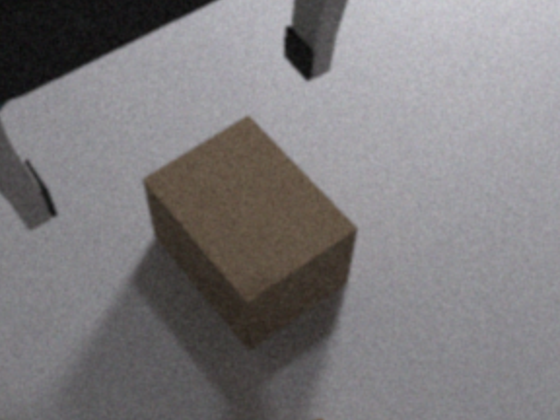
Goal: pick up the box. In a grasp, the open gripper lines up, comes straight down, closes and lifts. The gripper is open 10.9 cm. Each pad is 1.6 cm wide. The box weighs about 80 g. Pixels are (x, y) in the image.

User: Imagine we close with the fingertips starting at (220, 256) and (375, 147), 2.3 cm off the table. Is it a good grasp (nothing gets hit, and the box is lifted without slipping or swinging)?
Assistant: No
